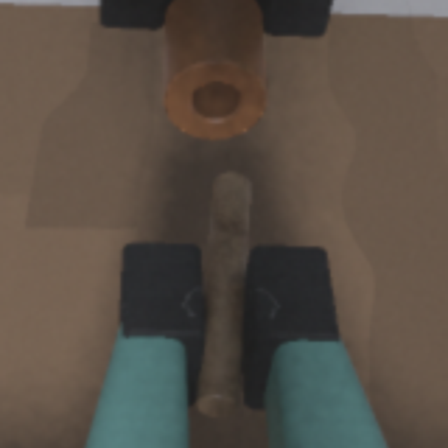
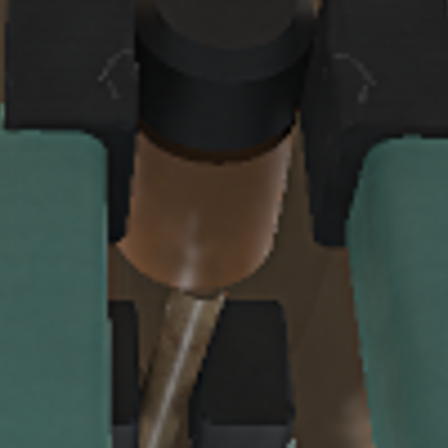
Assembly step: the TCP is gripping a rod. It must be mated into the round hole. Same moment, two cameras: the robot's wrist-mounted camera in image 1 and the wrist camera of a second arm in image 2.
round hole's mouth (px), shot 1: (215, 102)
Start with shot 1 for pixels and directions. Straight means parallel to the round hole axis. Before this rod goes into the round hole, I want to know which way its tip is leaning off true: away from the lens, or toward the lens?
Toward the lens
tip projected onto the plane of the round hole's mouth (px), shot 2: (215, 197)
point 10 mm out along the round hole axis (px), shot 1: (217, 151)
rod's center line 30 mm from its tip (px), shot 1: (220, 365)
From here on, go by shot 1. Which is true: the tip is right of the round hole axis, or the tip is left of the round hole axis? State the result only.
right
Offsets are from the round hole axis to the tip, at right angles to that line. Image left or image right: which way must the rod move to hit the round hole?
Image left
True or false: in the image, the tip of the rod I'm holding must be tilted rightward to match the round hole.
False
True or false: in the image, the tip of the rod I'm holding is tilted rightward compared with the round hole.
True
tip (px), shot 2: (203, 276)
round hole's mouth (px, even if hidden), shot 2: (192, 225)
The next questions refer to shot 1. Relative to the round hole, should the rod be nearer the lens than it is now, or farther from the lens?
Nearer
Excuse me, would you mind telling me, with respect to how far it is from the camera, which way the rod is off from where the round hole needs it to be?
Too far from the camera
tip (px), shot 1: (232, 183)
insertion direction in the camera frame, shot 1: [0.02, -0.80, 0.59]
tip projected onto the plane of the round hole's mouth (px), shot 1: (229, 121)
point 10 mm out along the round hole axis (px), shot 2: (183, 288)
